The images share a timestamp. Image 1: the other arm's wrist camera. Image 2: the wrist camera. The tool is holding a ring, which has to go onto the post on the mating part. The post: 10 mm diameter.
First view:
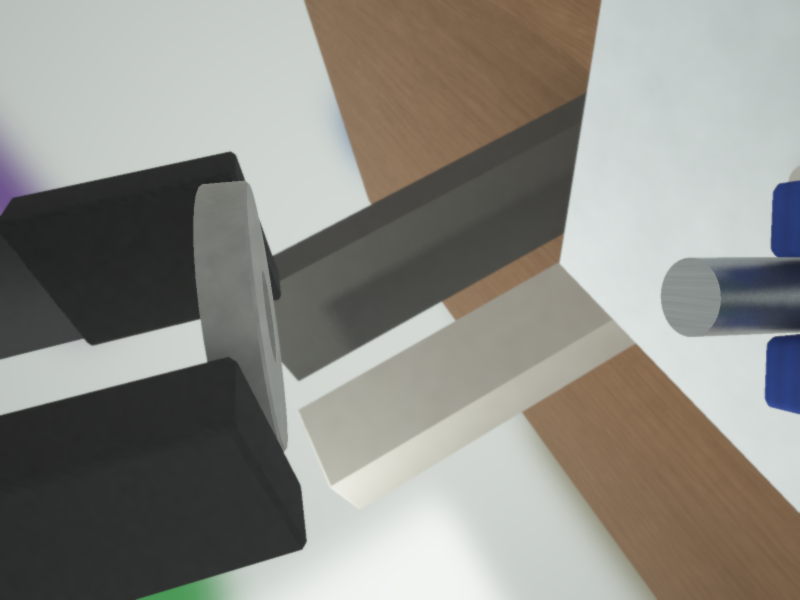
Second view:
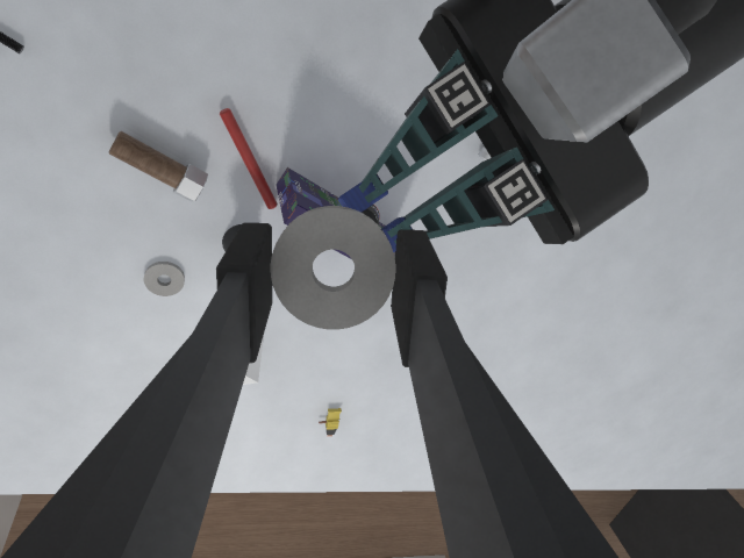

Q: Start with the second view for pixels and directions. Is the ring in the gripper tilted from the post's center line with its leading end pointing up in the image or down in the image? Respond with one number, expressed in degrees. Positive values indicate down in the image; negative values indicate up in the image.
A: -5
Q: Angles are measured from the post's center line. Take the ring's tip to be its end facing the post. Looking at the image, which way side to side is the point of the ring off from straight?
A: Left
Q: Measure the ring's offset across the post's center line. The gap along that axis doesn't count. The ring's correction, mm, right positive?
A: 2 mm
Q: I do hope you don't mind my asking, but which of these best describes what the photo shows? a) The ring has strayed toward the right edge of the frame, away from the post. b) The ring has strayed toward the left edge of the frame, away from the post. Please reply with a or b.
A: b
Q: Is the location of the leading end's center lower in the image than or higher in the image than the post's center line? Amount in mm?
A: Lower, 3 mm
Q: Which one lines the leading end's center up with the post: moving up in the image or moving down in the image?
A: Up
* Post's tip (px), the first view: (688, 297)
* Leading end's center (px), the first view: (269, 316)
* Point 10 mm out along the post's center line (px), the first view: (616, 299)
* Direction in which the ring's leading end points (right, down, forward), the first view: [0.97, -0.14, 0.20]
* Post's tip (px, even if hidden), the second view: (353, 235)
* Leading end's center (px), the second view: (333, 266)
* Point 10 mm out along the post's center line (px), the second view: (352, 237)
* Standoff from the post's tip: 51 mm
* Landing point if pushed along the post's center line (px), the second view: (347, 243)
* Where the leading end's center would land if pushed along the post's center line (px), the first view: (667, 305)
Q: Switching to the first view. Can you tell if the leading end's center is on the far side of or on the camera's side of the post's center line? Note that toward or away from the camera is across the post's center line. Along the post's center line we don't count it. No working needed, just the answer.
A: Far side
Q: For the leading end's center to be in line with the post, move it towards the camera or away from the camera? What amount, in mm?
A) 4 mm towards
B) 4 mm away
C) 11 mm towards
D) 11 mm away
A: A
